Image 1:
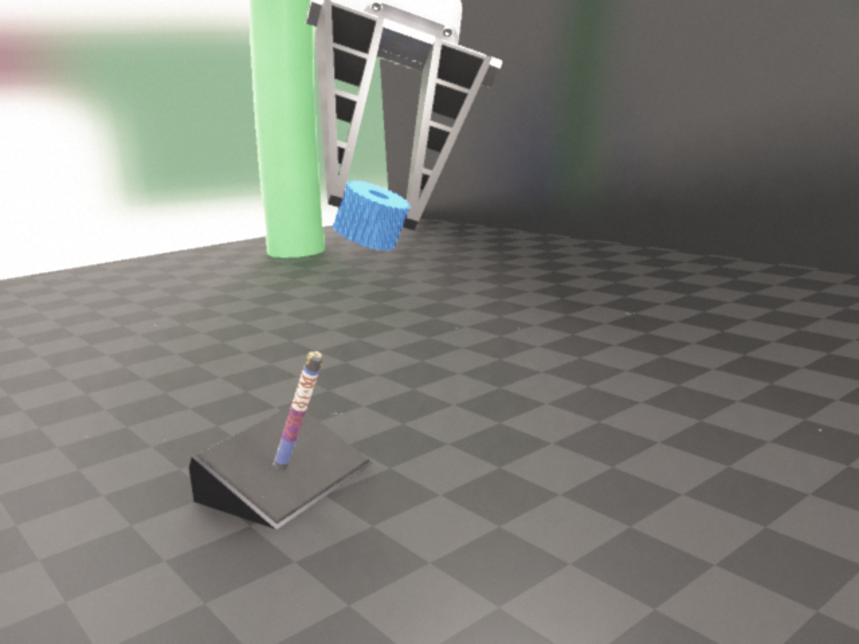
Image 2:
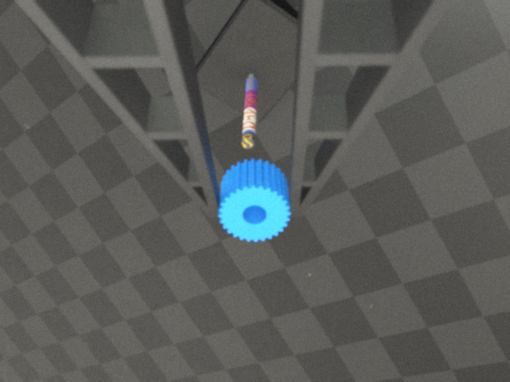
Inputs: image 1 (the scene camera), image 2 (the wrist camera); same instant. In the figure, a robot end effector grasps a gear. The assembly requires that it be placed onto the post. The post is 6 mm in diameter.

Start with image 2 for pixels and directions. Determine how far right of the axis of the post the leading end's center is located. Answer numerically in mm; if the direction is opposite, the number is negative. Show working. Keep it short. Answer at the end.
Leading end at (254, 186), post at (248, 145)
Gap along the axis ≈ 45.2 mm
Pushed straight on, it lands at (257, 115)
Its miss has a component of 7.5 px right
Scale that way ≈ 2.26 px/mm
Offset = 7.5 / 2.26 = 3.3 mm
Answer: 3.3
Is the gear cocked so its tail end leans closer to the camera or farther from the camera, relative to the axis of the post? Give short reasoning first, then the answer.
Leading end at (254, 186)
10 mm back along its center line: (254, 203)
If it were straight, that would be at (253, 206)
The difference has a component of 2.7 px closer to the camera
At about 2.01 px/mm, that's 2.7 / 2.01 = 1.3 mm
Its tail end leans asin(1.3 / 10) = 7° that way, so its leading end points farther from the camera
Answer: closer
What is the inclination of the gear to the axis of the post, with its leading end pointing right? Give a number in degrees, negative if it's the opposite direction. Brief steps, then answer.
Leading end at (254, 186)
10 mm back along its center line: (254, 203)
If it were straight, that would be at (253, 206)
The difference has a component of 0.9 px right
At about 2.85 px/mm, that's 0.9 / 2.85 = 0.3 mm
Its tail end leans asin(0.3 / 10) = 2° that way, so its leading end points left
Answer: -2
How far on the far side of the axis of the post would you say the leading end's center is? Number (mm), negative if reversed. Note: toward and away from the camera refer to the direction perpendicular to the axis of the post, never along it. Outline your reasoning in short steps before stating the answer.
Image 2: leading end at (254, 186), post at (248, 145)
Image 1: leading end at (363, 235), post at (316, 354)
Let g be the gap along the axis, d the offset away from image 2's camera, and s the offset to the right in image 2
s ≈ 3.3 mm
In image 2 it looks 15.0 mm out along the axis: 0.62 g + 0.78 d - 0.01 s = 15.0
In image 1 it looks 46.9 mm out along the axis: 0.83 g - 0.55 d + 0.01 s = 46.9
Solving: g = 45.4 mm, d = -16.8 mm
Answer: -16.8
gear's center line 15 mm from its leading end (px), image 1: (377, 198)
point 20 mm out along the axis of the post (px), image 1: (330, 311)
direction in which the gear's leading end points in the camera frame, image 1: [-0.36, 0.86, 0.35]
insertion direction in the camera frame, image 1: [-0.33, 0.81, 0.48]
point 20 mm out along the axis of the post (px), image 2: (246, 174)
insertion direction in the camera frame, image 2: [0.03, -0.69, 0.73]
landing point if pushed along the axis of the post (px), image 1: (331, 334)
